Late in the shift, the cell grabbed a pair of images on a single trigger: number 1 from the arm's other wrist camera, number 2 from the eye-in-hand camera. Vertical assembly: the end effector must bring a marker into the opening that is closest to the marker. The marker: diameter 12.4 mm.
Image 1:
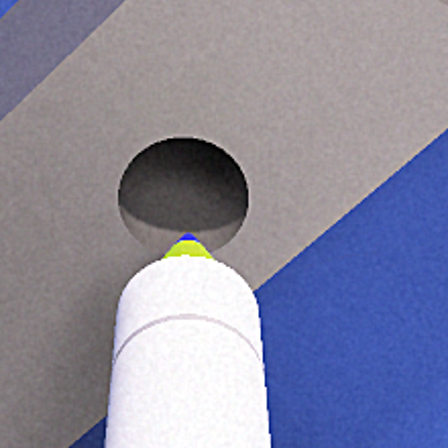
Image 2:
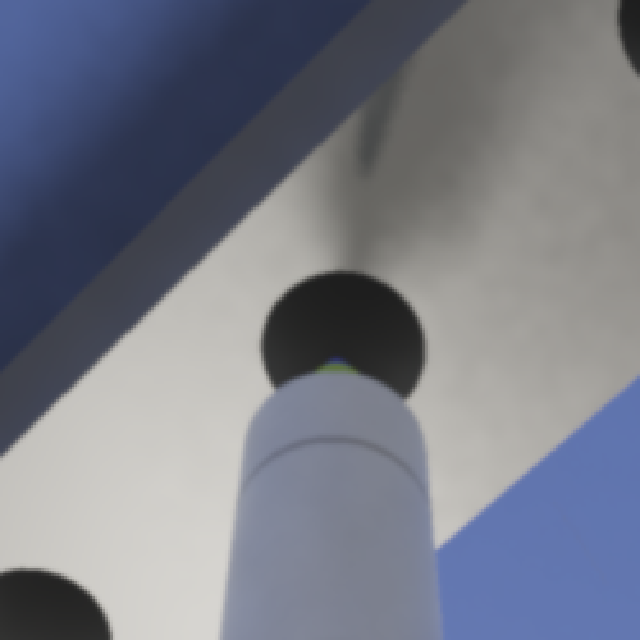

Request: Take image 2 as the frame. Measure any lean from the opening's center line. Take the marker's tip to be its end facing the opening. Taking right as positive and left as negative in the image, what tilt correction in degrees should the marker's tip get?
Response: 2°
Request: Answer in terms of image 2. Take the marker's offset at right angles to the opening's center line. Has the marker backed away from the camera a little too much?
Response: No
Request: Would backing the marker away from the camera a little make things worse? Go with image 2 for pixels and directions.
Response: No
